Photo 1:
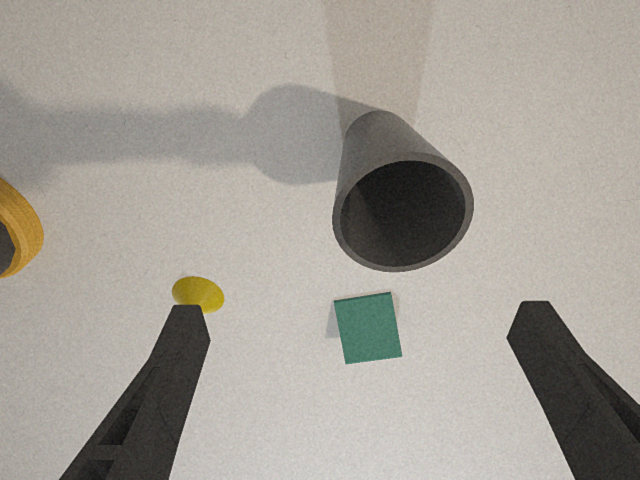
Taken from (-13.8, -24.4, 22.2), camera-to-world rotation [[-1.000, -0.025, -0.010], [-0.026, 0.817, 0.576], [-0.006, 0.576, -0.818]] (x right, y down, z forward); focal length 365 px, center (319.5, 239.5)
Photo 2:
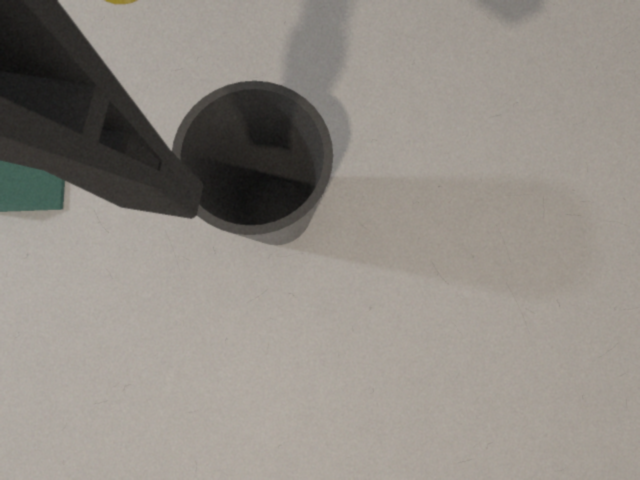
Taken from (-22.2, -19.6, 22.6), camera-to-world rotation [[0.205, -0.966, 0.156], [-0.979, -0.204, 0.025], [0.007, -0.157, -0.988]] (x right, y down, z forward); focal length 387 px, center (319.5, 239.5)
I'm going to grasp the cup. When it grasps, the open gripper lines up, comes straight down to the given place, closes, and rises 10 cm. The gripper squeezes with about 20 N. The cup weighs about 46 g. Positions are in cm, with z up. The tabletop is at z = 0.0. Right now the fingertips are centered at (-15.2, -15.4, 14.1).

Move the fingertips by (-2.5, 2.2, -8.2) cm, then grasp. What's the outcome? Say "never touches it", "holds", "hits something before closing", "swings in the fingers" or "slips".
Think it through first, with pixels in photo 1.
Open fingertips: (297, 237) and (480, 235)
Their height above the table: 5.9 cm
Way in: clear.
The fingers overlap it by 2.9 cm from their tips.
They meet a corner or a slope.
That's too steep for friction to hold.
Answer: slips
